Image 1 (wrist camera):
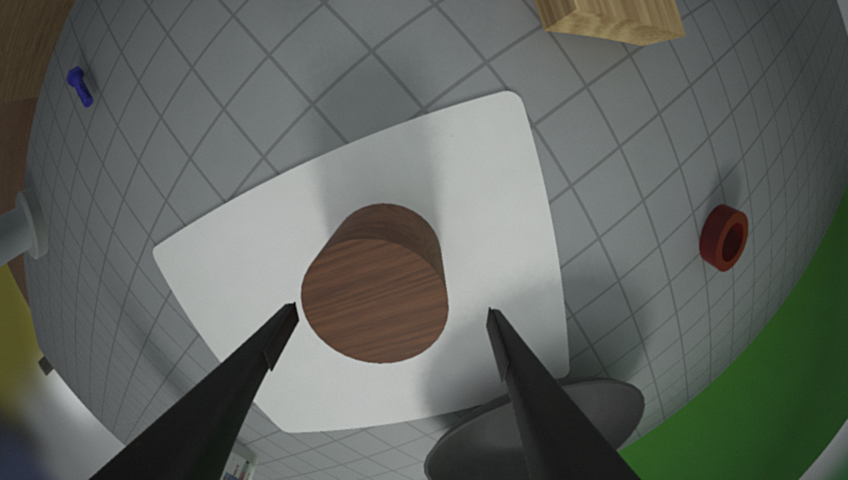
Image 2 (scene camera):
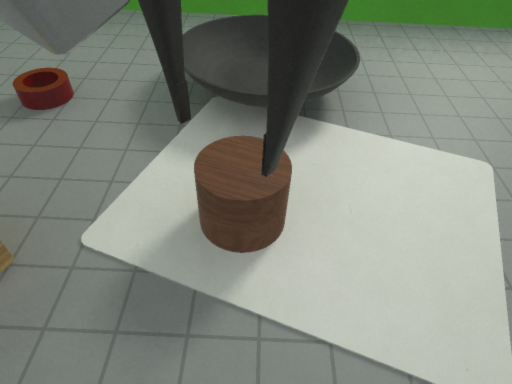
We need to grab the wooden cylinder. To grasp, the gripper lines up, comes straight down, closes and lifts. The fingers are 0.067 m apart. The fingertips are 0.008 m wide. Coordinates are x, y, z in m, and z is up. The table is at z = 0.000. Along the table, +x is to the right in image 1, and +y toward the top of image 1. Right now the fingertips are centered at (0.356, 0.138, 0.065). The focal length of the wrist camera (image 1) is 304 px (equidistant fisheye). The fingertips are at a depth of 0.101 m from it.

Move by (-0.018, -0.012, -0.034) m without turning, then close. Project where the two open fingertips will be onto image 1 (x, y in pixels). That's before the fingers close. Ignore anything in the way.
(292, 290) and (431, 295)

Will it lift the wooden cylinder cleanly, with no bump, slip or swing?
No.
